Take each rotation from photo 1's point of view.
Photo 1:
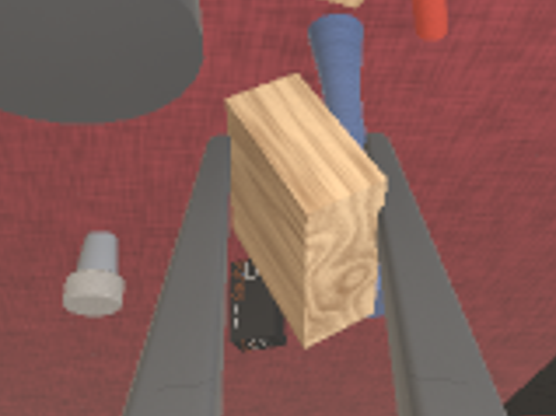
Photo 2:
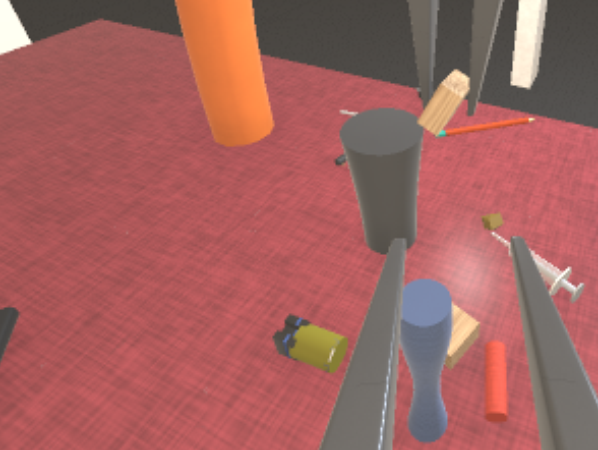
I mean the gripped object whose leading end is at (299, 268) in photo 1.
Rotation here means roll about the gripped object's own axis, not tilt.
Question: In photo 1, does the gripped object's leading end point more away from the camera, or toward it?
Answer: Away
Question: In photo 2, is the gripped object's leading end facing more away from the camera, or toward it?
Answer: Toward
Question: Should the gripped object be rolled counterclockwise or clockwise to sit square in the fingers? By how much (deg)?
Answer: Clockwise, 27.4°
